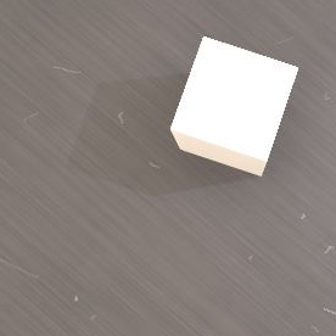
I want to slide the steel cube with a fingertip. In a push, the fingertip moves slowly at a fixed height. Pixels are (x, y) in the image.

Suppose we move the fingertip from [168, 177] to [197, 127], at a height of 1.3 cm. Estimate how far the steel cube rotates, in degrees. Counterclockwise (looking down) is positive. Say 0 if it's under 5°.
-19
